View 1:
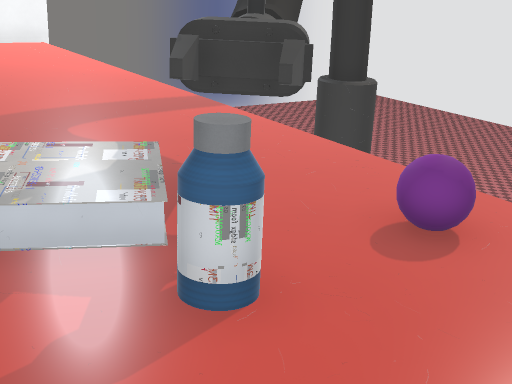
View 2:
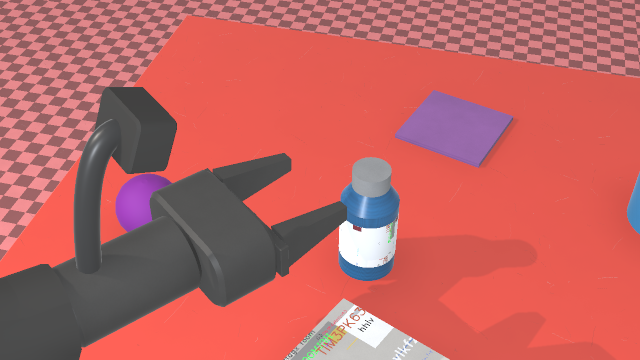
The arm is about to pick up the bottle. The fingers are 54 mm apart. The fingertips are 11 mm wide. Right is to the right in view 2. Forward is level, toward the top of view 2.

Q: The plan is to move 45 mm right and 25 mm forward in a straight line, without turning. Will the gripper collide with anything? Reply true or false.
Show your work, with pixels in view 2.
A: Path of the gripper's tip: (315, 184) to (380, 161)
Height above the table: 108 mm to 108 mm
Nothing is in the way.
Answer: false
